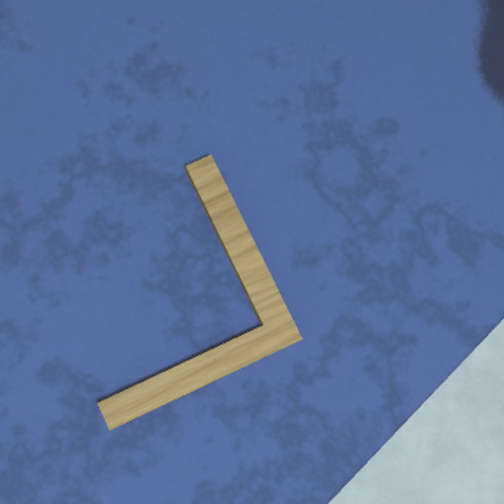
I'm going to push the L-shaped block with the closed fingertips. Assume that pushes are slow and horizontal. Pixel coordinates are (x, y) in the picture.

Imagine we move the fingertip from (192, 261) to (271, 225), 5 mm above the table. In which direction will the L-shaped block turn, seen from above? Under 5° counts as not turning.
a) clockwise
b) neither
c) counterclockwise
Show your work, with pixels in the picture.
In the picture, it goes mostly right.
The center of mass is at (216, 310).
The push's line passes above the center of mass.
Pushing right, above the center of mass, turns it clockwise.
Answer: a
